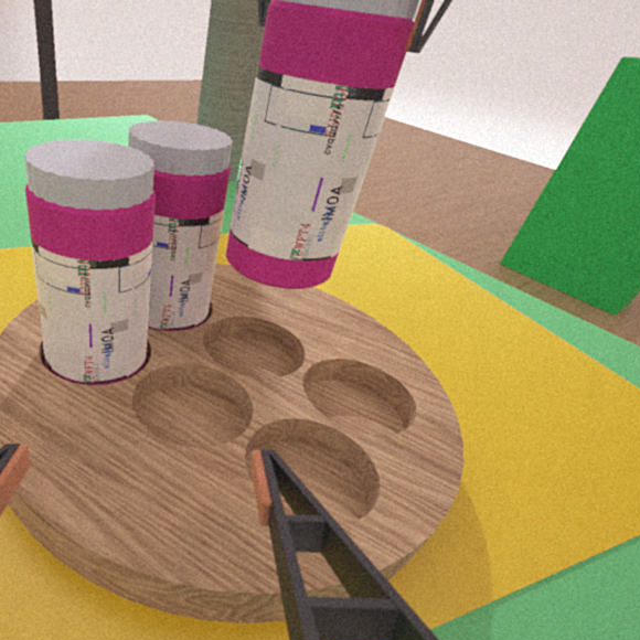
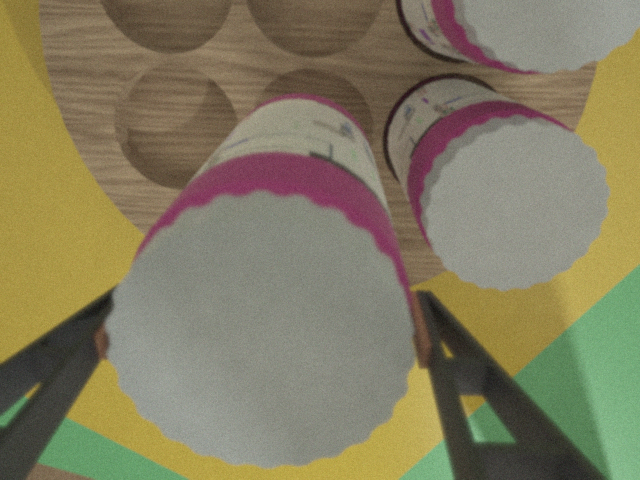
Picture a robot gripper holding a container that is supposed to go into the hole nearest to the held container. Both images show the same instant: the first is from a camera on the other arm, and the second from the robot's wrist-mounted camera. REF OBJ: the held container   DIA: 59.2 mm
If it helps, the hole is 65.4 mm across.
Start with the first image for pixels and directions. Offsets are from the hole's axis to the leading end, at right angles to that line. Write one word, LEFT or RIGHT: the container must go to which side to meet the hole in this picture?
LEFT

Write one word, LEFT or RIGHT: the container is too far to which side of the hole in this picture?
RIGHT

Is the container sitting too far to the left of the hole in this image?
No

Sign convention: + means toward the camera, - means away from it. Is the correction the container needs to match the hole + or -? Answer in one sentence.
The correction is +.

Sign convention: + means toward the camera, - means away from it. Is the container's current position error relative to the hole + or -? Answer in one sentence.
The error is -.

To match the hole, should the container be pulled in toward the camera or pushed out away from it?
Pulled in
